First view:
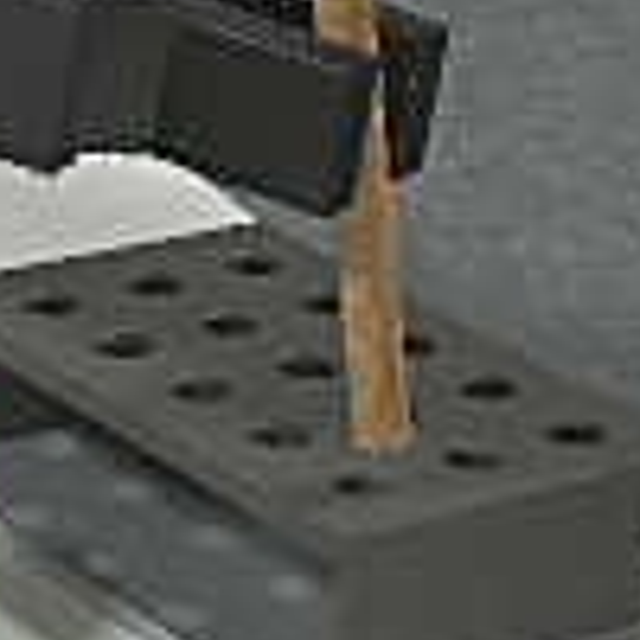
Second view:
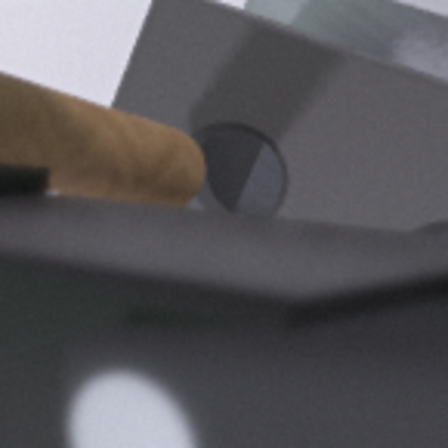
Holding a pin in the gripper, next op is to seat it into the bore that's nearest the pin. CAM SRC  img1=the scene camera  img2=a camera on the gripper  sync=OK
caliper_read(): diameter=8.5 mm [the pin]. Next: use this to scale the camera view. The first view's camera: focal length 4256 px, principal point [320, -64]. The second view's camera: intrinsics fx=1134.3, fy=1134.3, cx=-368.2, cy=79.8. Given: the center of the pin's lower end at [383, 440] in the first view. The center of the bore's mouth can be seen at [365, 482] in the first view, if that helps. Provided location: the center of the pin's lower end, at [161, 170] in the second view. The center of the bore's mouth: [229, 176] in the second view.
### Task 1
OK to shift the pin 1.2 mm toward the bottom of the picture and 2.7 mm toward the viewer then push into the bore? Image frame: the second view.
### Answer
Not yet. Swing the pin's back end 8 degrees toward the bottom of the picture and 7 degrees away from the viewer, pivoting on its tip. Then make that move, and slide it straight in.
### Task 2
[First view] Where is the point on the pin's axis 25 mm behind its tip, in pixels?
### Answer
[369, 290]
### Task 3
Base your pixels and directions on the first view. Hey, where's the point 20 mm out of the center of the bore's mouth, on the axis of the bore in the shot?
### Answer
[375, 358]
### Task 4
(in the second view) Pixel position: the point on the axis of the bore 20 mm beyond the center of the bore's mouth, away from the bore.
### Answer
[123, 187]
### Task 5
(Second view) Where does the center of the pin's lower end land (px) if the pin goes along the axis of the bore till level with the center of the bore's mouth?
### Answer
[200, 166]
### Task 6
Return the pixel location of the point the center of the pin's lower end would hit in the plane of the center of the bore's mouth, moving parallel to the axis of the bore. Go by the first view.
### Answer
[379, 488]
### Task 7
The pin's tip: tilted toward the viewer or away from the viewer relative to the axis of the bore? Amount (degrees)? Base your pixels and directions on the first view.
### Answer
6 degrees away
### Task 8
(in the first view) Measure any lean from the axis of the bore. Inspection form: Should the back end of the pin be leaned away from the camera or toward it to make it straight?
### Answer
The back end should be leaned 6° away from the camera.
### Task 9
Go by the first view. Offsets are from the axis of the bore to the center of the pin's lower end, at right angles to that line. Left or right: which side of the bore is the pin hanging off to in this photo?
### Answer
right
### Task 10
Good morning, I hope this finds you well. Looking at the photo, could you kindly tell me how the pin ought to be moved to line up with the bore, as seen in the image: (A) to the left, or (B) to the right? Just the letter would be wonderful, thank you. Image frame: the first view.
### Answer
A
